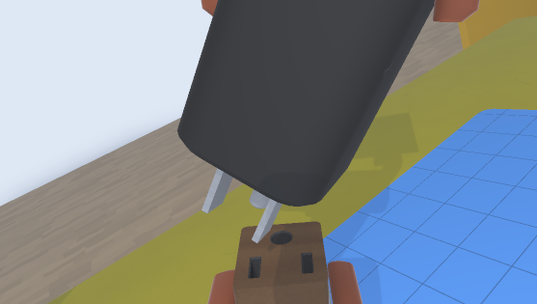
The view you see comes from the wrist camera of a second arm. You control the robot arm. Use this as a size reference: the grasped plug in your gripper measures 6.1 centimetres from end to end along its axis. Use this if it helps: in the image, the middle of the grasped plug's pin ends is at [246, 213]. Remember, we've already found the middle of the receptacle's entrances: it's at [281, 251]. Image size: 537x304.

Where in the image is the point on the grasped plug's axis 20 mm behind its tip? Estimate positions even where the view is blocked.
[278, 140]
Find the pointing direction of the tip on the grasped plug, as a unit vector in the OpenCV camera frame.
[-0.43, 0.82, 0.38]
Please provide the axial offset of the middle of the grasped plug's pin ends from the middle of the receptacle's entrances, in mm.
13
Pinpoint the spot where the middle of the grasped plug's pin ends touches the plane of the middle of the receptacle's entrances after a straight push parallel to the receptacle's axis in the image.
[252, 256]
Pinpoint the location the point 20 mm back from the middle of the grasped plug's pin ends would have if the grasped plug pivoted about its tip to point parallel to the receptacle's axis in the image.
[235, 133]
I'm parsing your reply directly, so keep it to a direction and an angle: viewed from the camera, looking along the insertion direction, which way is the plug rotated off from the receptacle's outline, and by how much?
clockwise 24°
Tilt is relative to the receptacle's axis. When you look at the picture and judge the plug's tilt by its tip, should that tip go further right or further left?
The tip should go further right.
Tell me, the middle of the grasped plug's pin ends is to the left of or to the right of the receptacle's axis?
Left
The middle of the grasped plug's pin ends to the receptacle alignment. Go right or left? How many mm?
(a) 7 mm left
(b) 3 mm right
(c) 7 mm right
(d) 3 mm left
c
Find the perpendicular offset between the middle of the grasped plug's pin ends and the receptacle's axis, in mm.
7
